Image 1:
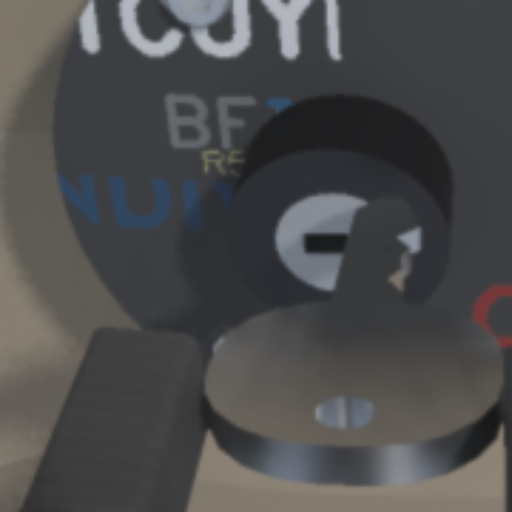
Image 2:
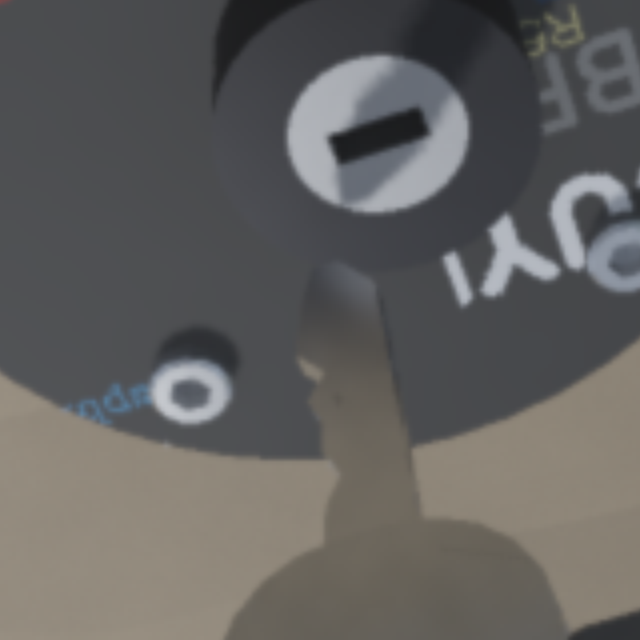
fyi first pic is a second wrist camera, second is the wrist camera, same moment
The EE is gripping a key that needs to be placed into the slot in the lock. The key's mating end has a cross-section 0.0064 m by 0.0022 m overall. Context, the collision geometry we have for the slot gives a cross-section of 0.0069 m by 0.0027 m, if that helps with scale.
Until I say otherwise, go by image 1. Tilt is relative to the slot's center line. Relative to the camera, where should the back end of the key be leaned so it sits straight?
Away from the camera
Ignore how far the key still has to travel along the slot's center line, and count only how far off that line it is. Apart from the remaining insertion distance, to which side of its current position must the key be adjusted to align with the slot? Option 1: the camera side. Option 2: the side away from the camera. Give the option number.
2
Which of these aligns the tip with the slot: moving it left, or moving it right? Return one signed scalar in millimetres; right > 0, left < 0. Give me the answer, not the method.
-4.8
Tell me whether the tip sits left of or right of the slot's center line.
Right
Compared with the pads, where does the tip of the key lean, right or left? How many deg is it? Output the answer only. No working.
0 deg
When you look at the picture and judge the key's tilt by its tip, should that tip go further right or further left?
The tip should go further left.
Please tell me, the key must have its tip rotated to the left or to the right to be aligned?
To the left.
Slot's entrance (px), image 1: (337, 243)
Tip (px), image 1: (392, 207)
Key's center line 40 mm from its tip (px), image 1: (346, 436)
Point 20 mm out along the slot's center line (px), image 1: (313, 373)
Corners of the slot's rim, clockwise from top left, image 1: (302, 232), (370, 234), (371, 255), (304, 253)
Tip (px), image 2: (330, 274)
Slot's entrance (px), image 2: (378, 135)
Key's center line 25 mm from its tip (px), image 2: (376, 572)
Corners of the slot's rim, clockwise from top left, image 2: (324, 135), (420, 104), (431, 136), (337, 166)
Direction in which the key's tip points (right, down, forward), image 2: [-0.09, -0.61, 0.79]
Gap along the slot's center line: 3.8 mm
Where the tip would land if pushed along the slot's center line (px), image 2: (327, 244)
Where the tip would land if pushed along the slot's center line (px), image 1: (395, 186)
